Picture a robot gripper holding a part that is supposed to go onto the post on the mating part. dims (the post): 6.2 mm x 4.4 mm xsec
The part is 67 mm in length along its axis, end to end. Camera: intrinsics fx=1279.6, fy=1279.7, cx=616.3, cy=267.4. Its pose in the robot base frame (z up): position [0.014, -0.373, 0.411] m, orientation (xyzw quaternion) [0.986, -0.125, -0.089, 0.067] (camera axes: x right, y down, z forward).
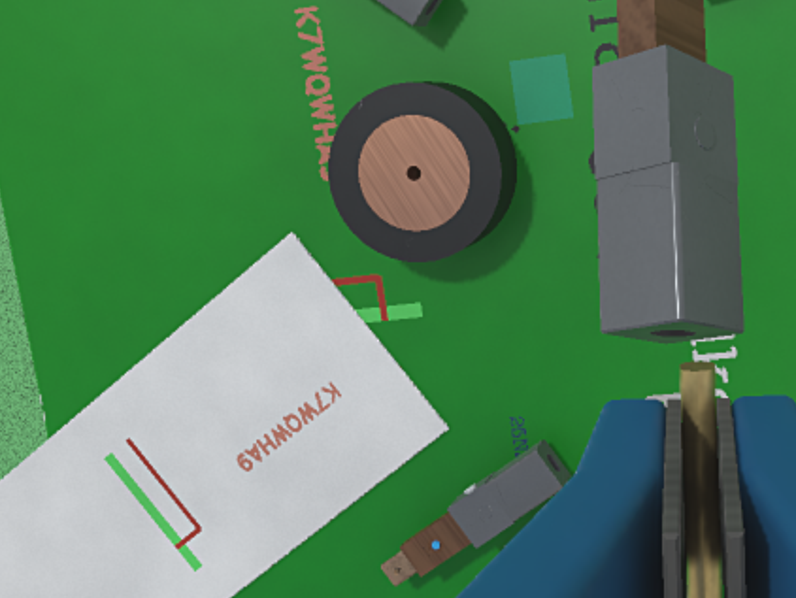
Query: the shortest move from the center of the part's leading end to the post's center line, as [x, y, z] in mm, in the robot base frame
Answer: [3.2, -0.6, 2.9]

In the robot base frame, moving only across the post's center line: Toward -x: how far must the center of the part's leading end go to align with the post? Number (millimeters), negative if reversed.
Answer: -3.2

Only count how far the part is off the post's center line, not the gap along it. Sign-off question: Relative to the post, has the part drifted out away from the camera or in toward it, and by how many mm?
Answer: Out away from the camera, 3.3 mm

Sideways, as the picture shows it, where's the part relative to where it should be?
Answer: Too far left

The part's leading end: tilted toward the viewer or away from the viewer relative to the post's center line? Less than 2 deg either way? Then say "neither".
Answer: Toward

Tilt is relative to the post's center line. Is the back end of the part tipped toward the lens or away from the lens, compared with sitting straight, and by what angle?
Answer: Away from the lens, 19°

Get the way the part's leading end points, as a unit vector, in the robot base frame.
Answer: [-0.16, -0.92, 0.34]

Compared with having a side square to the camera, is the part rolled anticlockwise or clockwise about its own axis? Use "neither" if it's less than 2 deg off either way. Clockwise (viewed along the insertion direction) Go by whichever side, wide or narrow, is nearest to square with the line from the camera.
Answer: Clockwise

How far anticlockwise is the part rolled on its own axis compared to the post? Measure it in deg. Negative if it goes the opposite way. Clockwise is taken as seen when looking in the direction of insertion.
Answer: -34

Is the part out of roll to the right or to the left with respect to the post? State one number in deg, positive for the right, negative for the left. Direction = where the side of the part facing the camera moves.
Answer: -34

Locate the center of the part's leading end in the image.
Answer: (673, 333)

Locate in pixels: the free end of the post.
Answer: (697, 366)

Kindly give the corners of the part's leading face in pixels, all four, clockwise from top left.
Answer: (597, 333), (681, 321), (747, 333), (666, 344)

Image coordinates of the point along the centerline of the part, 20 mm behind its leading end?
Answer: (667, 180)

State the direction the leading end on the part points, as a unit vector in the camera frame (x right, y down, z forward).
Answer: [0.03, 0.98, -0.20]

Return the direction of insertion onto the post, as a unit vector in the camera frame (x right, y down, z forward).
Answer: [0.04, 0.99, 0.12]

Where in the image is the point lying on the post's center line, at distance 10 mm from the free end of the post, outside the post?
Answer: (694, 286)

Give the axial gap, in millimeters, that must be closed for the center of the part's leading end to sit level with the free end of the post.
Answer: 3.6 mm

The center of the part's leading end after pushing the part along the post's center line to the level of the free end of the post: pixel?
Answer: (674, 361)

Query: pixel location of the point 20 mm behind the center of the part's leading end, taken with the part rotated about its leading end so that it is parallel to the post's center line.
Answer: (667, 175)

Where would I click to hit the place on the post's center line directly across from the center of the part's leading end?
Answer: (696, 337)
